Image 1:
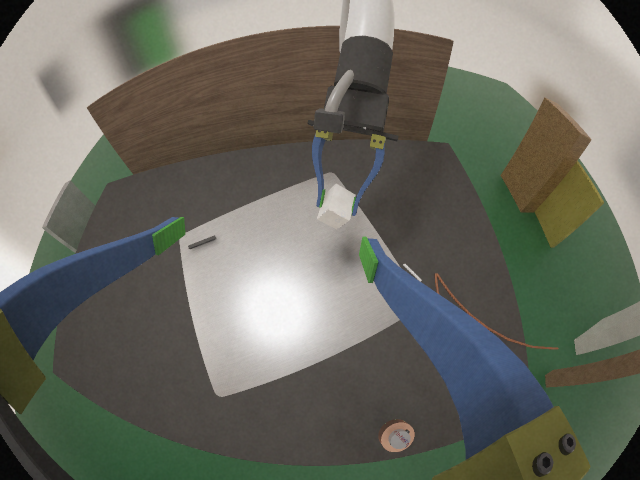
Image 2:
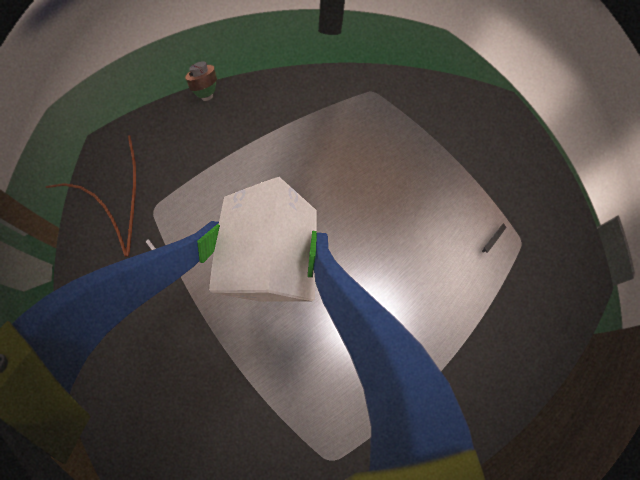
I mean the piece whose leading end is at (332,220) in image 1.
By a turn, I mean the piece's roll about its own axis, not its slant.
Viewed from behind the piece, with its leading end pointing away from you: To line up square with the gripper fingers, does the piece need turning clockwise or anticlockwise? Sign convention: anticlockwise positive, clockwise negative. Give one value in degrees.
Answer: -31

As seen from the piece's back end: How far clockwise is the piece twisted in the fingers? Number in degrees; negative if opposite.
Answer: -31

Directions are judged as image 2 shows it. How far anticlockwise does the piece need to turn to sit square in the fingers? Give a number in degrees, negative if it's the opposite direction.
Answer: -31

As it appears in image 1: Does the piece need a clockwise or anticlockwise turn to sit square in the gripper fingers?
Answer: anticlockwise
